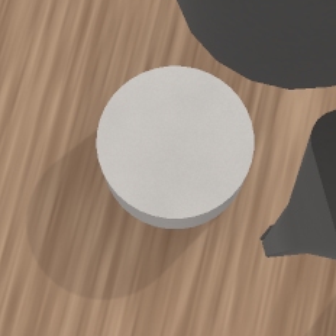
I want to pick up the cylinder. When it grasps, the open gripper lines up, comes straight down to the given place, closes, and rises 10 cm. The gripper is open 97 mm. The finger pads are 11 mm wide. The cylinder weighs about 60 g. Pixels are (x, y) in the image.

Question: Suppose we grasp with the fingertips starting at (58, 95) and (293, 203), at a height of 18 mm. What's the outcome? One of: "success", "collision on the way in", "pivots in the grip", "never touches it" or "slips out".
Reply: success
